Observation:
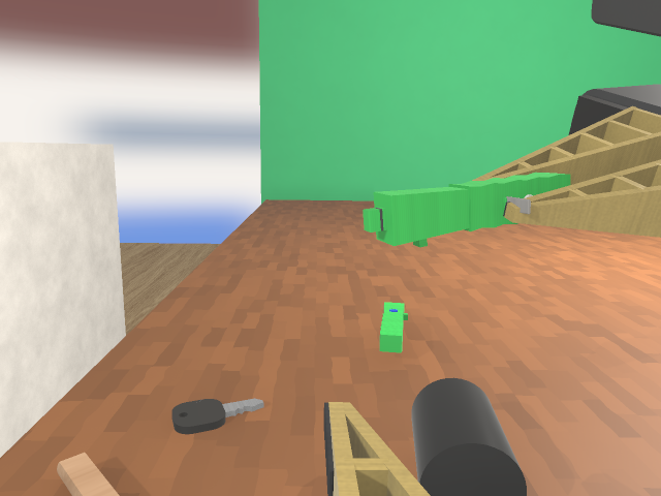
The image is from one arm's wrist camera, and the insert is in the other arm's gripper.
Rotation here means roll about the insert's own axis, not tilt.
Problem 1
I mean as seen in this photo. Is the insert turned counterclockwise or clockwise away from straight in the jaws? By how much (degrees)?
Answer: 18° counterclockwise
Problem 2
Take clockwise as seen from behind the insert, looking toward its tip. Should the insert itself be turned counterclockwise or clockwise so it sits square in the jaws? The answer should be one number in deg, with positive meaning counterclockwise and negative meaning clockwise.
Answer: 18
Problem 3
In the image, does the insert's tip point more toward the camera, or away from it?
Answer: Toward
